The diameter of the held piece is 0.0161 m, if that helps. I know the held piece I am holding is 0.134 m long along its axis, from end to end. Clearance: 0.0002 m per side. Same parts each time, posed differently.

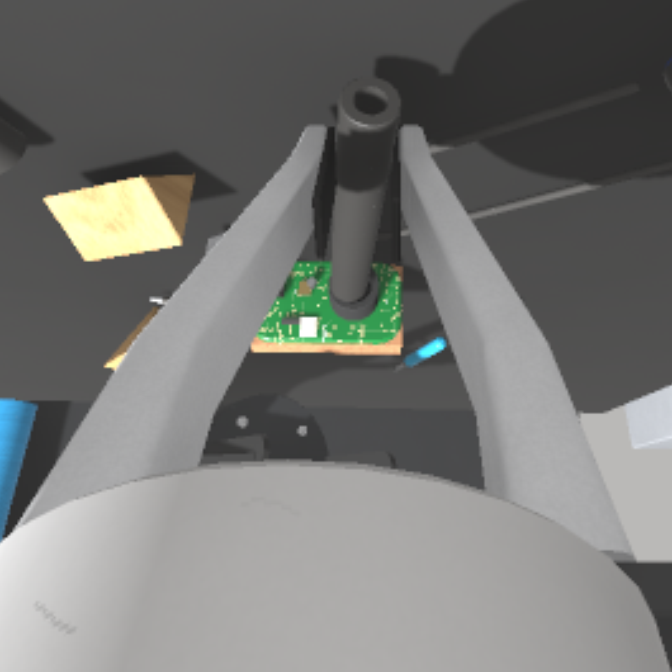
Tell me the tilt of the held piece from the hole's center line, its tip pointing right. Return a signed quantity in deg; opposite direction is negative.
-3

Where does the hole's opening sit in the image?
(353,284)

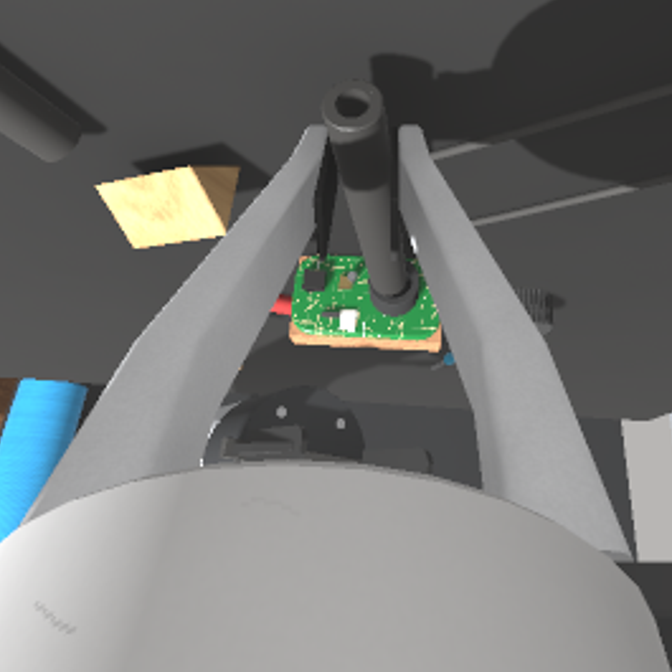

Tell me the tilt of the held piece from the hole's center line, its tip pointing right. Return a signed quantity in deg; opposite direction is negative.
3

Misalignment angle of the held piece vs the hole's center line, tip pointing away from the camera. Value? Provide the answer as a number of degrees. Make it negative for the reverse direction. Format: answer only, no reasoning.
1

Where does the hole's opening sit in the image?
(394,280)

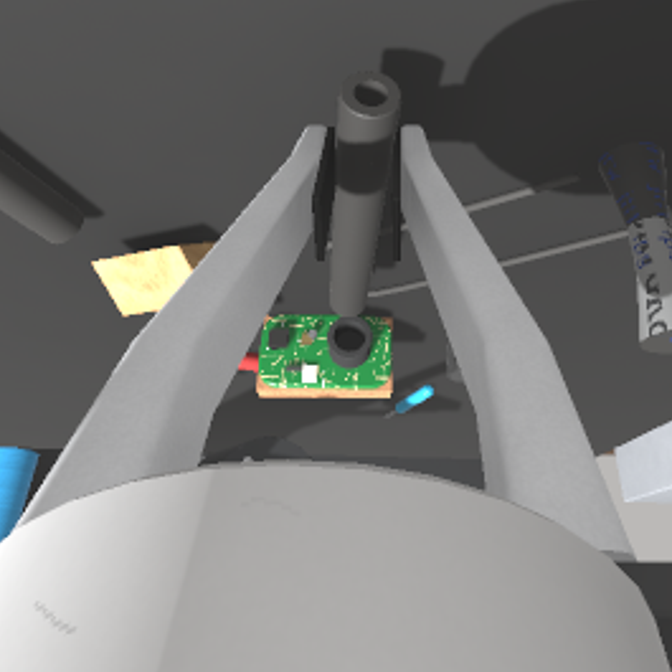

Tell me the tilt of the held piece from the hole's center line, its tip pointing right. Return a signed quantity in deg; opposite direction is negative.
-3

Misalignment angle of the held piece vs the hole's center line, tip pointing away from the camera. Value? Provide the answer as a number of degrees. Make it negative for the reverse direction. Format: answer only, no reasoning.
0

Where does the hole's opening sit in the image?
(349,335)
